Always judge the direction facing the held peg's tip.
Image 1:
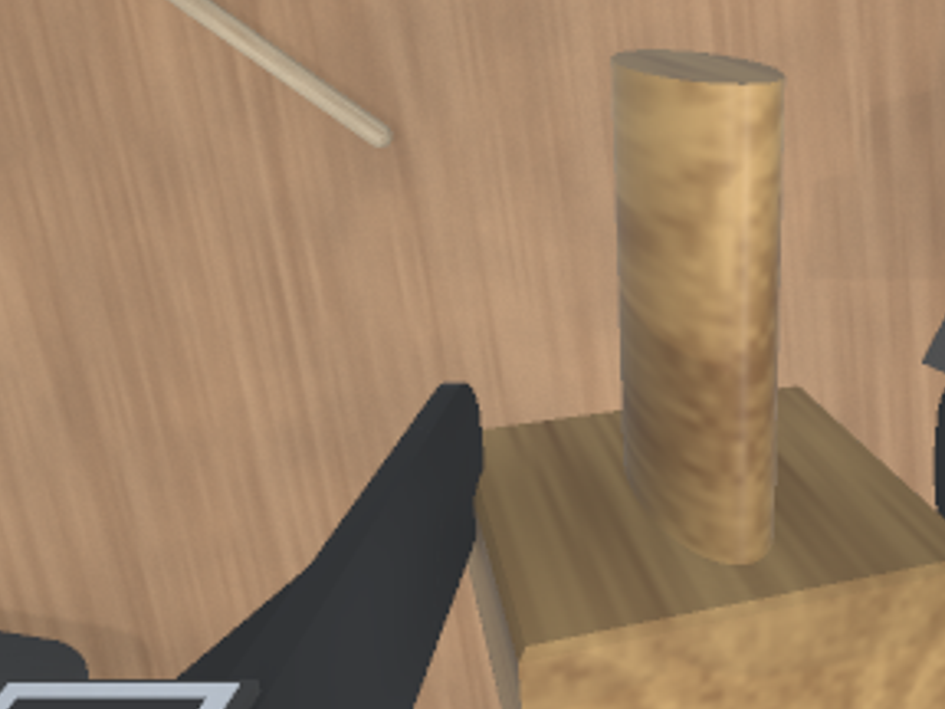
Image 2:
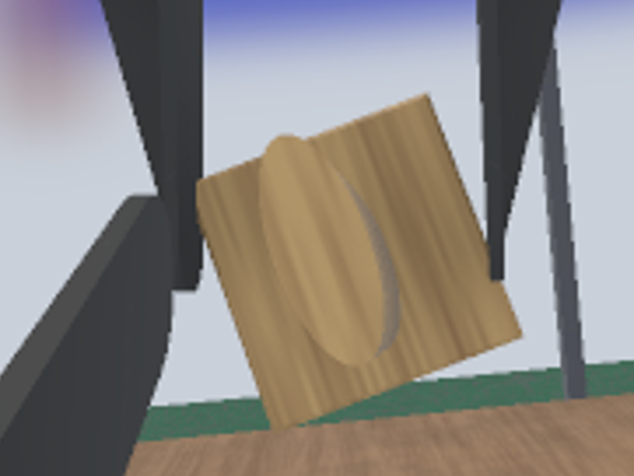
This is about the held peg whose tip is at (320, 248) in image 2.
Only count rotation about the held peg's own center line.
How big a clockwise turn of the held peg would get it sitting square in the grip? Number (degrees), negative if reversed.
19
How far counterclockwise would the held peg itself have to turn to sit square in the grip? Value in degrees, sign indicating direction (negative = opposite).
-19
